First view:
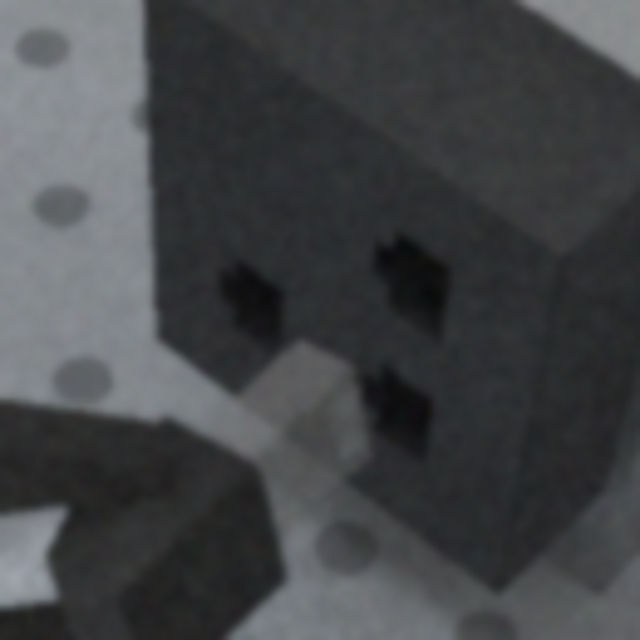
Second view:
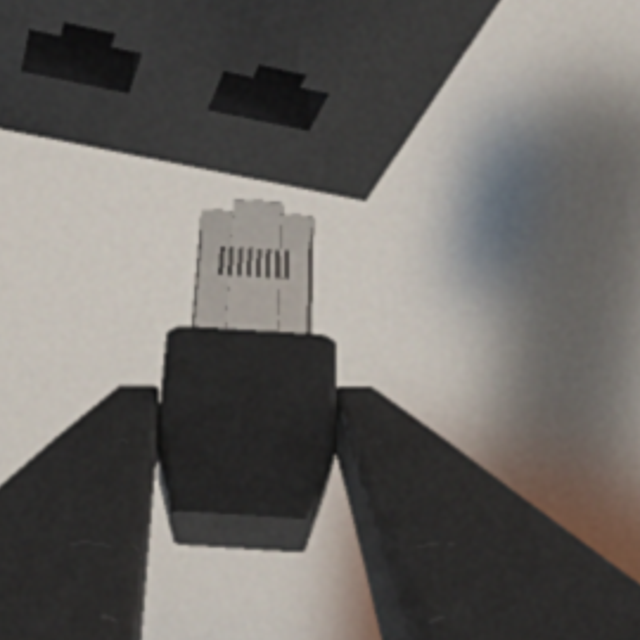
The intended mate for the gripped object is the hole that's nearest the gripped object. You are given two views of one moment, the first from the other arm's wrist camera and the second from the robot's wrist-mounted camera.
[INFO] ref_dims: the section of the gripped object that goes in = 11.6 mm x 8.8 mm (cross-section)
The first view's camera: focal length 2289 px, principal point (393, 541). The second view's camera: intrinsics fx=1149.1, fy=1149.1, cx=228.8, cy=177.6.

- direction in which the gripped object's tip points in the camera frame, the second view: [0.06, -0.82, 0.57]

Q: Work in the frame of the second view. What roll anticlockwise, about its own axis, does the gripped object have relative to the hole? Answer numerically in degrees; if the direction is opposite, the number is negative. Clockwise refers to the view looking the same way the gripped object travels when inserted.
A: 14
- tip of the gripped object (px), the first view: (337, 396)
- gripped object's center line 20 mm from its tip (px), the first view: (191, 531)
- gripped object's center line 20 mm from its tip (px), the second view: (247, 404)
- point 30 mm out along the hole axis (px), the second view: (259, 343)
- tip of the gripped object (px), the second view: (256, 228)
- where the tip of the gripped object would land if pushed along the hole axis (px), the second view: (260, 116)
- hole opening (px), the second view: (267, 102)
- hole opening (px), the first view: (418, 288)

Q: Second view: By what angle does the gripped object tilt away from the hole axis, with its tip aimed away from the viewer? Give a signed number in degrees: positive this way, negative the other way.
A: -1
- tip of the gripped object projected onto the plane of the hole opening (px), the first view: (440, 304)
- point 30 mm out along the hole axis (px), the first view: (205, 476)

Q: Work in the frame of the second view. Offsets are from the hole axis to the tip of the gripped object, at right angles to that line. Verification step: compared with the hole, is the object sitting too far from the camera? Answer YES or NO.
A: YES
